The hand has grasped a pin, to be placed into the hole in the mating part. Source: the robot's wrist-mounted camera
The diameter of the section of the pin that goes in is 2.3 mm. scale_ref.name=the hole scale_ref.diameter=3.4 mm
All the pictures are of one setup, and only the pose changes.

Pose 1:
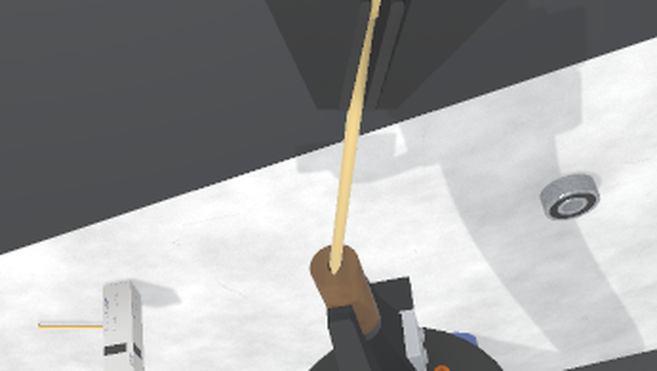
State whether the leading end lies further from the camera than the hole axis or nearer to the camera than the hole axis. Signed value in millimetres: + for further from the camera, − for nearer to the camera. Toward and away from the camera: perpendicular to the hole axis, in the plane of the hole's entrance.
-9.2

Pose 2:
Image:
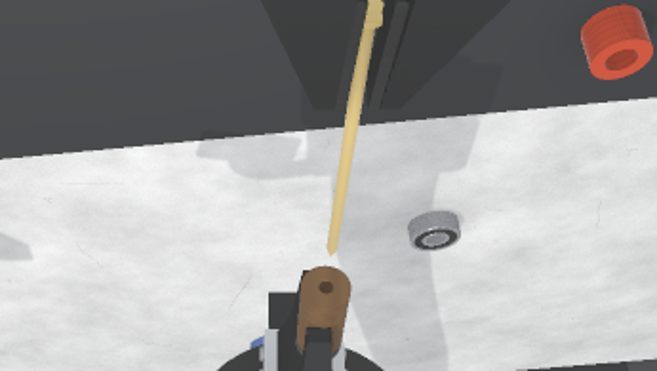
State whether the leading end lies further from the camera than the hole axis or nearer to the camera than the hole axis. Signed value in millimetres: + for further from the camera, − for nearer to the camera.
0.0
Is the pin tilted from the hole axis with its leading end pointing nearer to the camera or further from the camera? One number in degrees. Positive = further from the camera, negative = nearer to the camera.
3

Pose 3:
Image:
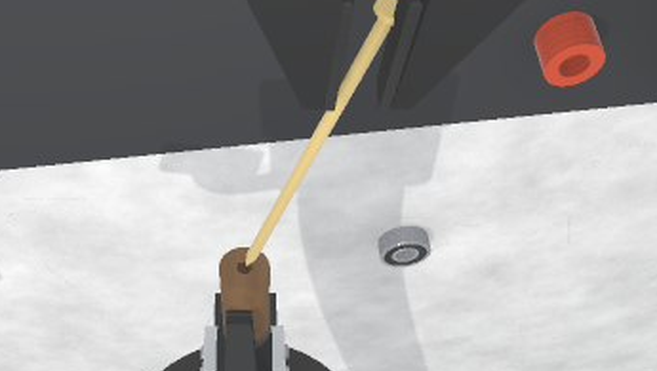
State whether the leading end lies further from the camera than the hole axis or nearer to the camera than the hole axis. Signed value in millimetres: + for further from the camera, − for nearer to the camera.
-6.9
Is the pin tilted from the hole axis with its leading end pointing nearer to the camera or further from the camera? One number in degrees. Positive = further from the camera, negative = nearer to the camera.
1

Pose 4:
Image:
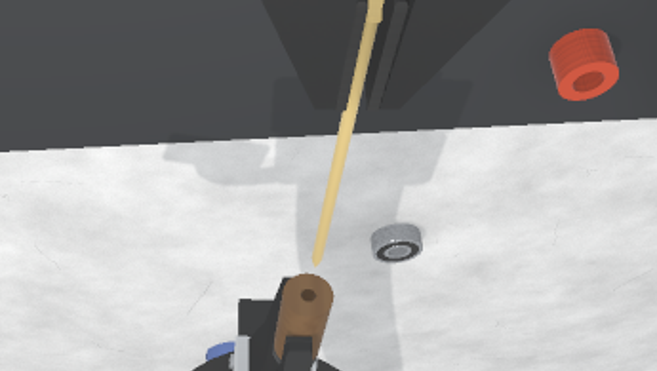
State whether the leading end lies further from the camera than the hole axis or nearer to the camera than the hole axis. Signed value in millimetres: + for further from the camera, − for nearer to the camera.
-0.1
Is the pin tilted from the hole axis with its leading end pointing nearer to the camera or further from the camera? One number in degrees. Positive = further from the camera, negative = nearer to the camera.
0

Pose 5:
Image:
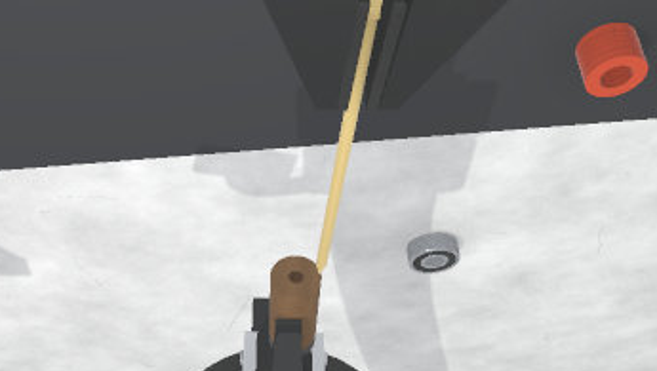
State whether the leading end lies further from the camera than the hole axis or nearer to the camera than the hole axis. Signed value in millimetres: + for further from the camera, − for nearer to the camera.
-4.8

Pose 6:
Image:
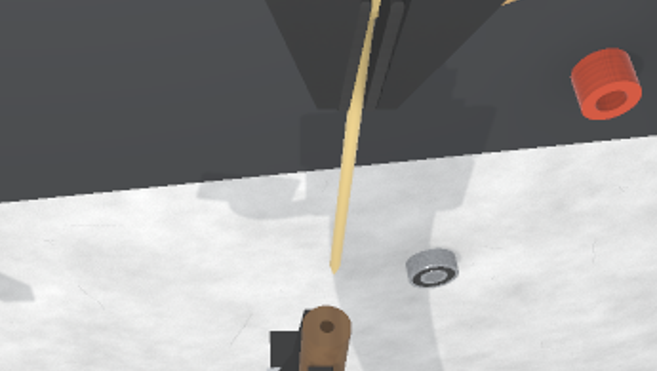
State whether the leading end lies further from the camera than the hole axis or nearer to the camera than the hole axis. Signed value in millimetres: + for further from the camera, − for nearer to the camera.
0.0
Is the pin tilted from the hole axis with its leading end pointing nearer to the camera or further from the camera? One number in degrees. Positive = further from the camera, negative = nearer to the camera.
0

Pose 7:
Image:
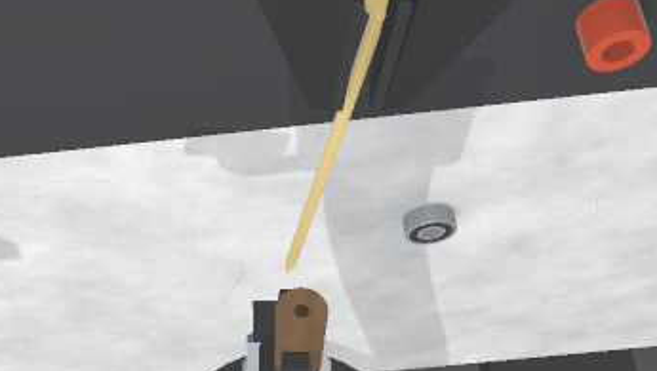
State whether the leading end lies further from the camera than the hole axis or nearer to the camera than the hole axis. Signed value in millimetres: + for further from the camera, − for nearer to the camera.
4.0
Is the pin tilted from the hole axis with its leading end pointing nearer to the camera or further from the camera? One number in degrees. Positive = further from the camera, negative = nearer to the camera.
-5

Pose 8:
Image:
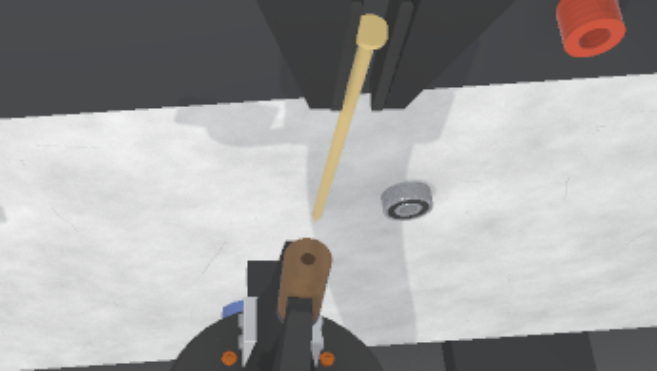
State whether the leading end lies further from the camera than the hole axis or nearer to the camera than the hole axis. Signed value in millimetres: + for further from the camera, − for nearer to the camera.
-0.1
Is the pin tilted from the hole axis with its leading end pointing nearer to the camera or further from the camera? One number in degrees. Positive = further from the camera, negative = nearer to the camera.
10
